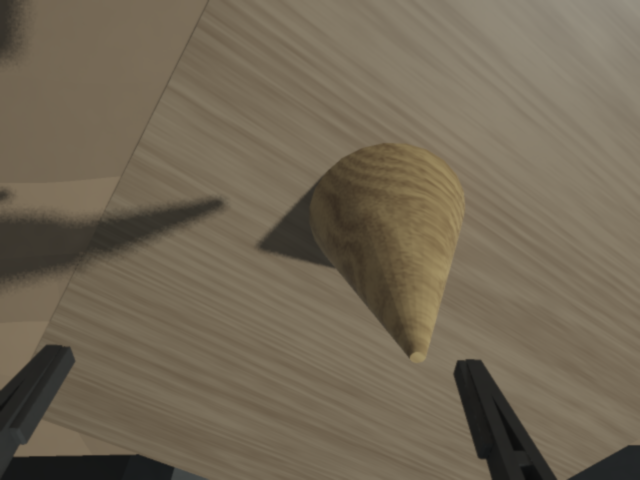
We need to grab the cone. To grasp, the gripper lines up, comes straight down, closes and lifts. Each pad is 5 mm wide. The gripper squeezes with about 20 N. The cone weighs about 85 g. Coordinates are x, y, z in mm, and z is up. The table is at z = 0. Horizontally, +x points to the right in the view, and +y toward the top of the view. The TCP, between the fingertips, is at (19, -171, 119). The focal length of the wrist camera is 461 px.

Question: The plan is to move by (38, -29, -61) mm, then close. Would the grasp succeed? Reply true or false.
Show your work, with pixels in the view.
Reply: Open fingertips: (272, 284) and (505, 293)
Their height above the table: 58 mm
Way in: clear.
The fingers overlap it by 32 mm from their tips.
Width at the pads: 28 mm
Once gripped, the pads press on it about 20° from head-on.
Weight: about 85 g
Center of mass: (392, 244), 2 mm horizontally from the middle of where it's gripped
The pads can hold that.
Answer: true

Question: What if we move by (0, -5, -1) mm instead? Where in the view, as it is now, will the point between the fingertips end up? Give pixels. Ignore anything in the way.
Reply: (267, 371)

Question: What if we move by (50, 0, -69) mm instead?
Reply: (427, 212)

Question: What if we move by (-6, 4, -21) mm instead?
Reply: (249, 289)

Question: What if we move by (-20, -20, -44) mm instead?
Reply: (223, 300)

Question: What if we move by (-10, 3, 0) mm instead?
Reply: (218, 349)

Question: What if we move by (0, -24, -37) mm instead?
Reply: (282, 323)
